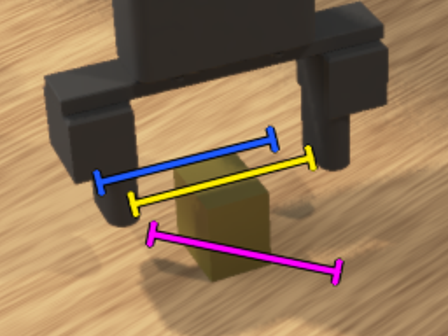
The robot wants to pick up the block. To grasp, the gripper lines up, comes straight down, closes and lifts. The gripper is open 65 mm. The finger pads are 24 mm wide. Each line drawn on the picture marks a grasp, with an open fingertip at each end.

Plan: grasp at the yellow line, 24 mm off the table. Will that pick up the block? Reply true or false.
true
